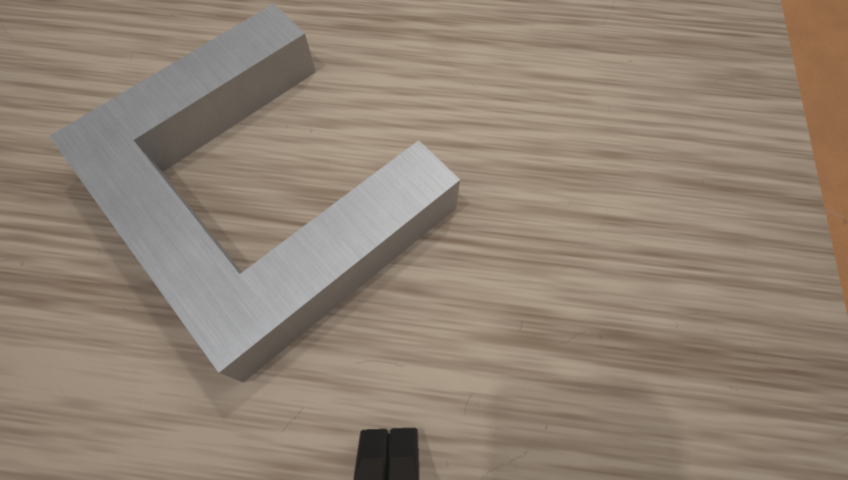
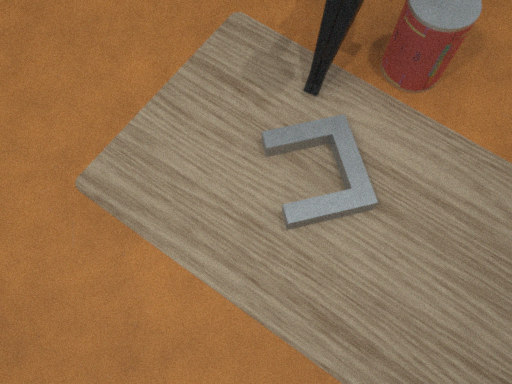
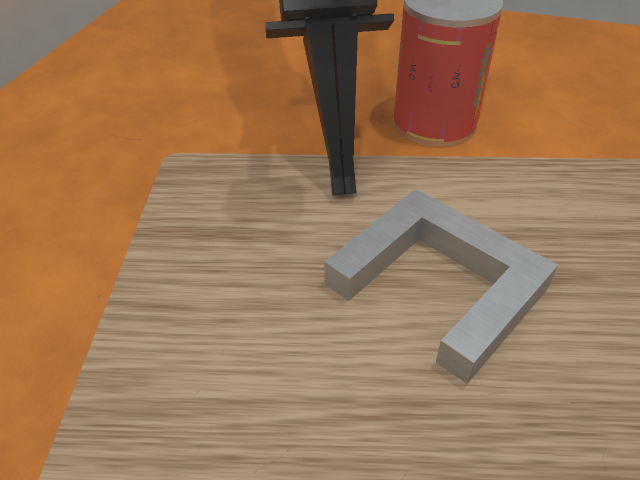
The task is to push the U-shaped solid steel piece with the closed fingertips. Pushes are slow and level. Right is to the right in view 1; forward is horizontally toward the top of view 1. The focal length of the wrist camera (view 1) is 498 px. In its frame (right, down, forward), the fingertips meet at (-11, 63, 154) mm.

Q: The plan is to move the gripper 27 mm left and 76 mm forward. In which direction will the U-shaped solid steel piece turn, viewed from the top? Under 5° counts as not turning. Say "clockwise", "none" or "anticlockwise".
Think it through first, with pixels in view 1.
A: The push goes from (389, 444) to (322, 221).
In view 1, it goes mostly up.
The center of mass is at (237, 189). Projected to the push's height, it's at (243, 196).
The push's line passes right of the center of mass.
Pushing up, right of the center of mass, turns it counterclockwise.
Answer: anticlockwise
